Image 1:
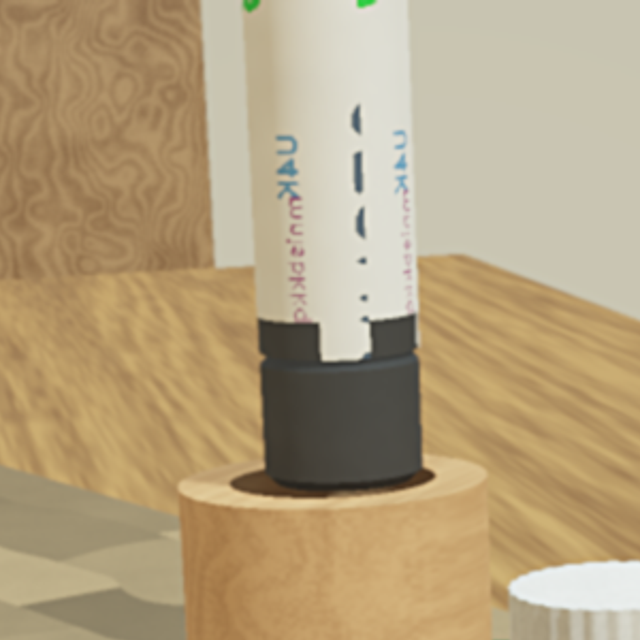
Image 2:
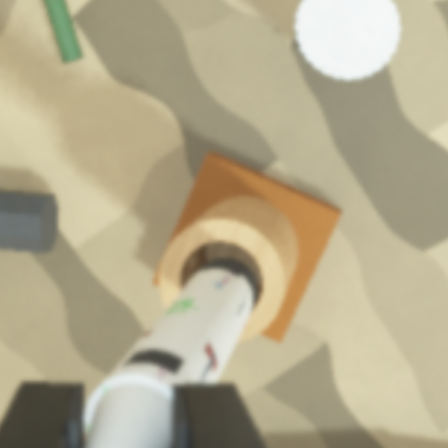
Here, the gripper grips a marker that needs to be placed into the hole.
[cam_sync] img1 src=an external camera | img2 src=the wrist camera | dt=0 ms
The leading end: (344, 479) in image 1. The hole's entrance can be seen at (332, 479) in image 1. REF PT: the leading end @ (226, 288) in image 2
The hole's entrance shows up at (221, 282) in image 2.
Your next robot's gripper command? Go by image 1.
It's lined up and straight, so push it straight in.
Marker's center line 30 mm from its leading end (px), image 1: (330, 133)
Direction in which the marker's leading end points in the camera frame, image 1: [0.03, 0.97, 0.22]
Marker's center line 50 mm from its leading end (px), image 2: (184, 351)
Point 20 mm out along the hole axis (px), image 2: (206, 303)
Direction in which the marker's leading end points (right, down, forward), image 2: [0.21, -0.22, 0.95]
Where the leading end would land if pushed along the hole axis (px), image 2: (226, 287)
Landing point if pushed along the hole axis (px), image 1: (344, 481)
